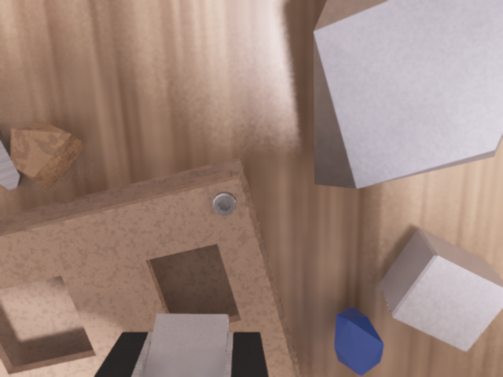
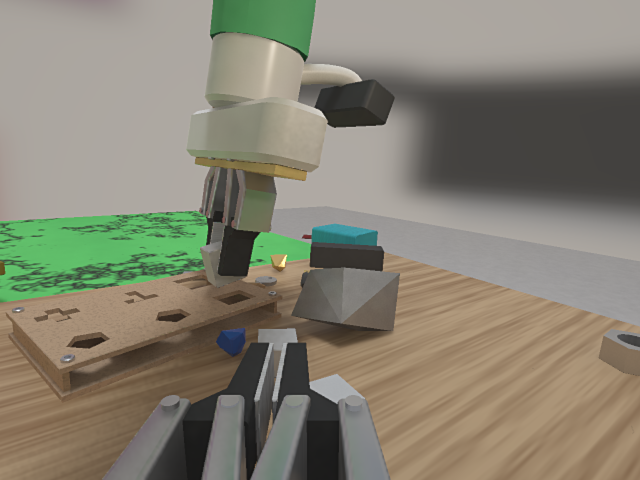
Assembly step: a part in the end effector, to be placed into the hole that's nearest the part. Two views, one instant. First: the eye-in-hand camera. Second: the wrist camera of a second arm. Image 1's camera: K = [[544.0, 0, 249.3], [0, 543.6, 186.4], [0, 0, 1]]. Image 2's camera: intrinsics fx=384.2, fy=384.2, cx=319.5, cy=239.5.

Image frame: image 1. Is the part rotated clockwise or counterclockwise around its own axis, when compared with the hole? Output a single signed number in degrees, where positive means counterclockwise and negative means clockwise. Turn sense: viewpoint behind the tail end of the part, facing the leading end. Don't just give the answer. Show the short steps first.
Across its leading end, its midline runs from (163, 342) to (226, 343)
Matched to the hole, that would run from (165, 347) to (225, 337)
So it's rolled about 15° clockwise
=> -15
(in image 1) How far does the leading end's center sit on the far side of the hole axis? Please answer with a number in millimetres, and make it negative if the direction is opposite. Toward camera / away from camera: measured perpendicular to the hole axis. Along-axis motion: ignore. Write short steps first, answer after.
Image 1: leading end at (195, 342), hole at (194, 291)
Image 2: leading end at (227, 279), hole at (234, 297)
Let g be the gap along the axis, d the offset away from image 1's camera, and s the offset to the right in image 1
s ≈ 2.6 mm
In image 1 it looks 13.1 mm out along the axis: 0.54 g + 0.84 d - 0.01 s = 13.1
In image 2 it looks 12.8 mm out along the axis: 0.94 g - 0.08 d - 0.34 s = 12.8
Solving: g = 15.1 mm, d = 5.9 mm
=> 5.9
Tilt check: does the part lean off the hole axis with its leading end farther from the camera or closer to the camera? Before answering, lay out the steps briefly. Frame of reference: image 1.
If it were straight, the part would be seen about 38° from end-on
It's seen about 50° from end-on
Its tail end leans 50 - 38 = 12° farther from the camera, so its leading end points closer to the camera
=> Closer
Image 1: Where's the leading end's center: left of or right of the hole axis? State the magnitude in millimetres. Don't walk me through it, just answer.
Right, 2.6 mm
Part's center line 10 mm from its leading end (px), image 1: (191, 374)
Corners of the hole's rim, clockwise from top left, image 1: (145, 260), (217, 243), (241, 320), (173, 335)
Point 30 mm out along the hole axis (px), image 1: (181, 360)
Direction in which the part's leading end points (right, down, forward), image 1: [0.01, -0.56, 0.83]
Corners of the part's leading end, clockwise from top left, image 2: (209, 281), (236, 271), (245, 277), (217, 288)
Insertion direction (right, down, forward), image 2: [-0.05, 0.98, 0.20]
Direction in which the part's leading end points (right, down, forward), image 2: [0.14, 0.94, 0.32]
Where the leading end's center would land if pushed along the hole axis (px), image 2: (227, 299)
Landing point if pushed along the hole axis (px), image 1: (200, 309)
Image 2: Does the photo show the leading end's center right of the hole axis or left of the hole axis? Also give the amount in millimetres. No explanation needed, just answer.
Left, 5.2 mm
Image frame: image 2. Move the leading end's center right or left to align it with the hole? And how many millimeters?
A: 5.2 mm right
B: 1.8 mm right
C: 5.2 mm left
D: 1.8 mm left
A
